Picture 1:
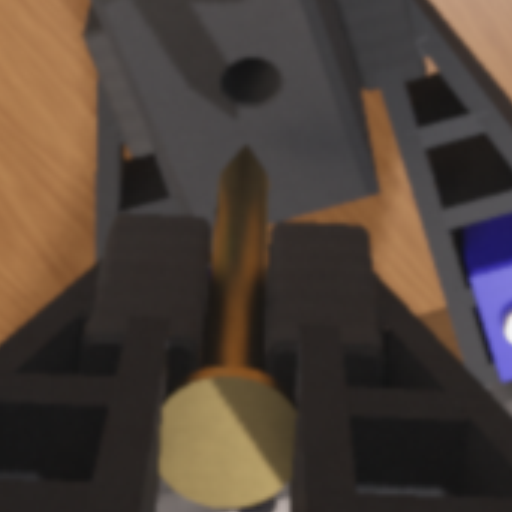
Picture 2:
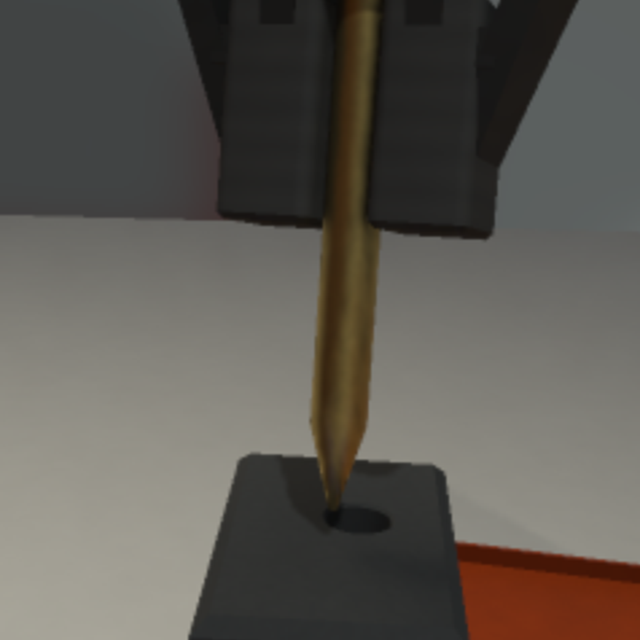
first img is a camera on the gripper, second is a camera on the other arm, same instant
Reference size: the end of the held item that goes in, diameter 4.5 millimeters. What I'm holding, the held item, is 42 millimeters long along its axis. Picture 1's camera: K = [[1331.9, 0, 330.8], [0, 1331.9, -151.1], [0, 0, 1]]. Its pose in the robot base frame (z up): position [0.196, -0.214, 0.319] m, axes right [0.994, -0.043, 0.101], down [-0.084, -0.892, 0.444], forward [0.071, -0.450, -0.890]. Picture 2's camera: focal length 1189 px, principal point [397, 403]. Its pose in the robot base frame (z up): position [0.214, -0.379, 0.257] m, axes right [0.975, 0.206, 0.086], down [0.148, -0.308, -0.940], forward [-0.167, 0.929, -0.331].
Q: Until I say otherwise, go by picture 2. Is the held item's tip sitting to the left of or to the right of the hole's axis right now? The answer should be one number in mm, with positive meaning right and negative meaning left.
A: -2.2
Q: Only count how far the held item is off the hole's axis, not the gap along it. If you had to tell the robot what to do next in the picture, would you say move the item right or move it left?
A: I'd say move it right.
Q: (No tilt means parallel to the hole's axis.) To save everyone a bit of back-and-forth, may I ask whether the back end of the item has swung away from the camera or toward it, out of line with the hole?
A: Away
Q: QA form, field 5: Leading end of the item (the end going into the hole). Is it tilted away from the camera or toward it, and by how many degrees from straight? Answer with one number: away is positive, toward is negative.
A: -13°
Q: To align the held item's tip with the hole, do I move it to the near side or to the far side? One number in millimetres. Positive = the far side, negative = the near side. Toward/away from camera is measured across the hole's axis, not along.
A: +5.0
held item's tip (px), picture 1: [246, 147]
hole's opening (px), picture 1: [251, 82]
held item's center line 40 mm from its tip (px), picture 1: [228, 427]
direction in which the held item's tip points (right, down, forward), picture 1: [-0.03, -0.24, 0.97]
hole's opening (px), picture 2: [358, 517]
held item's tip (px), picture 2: [332, 509]
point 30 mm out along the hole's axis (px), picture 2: [384, 155]
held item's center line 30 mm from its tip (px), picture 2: [359, 122]
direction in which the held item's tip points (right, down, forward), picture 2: [-0.07, 0.99, 0.11]
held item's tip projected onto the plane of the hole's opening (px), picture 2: [330, 542]
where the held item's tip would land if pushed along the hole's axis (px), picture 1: [245, 128]
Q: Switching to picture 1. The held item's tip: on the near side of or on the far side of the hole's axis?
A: far side
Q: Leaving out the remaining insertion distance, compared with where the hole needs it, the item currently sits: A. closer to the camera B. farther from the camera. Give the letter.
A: B
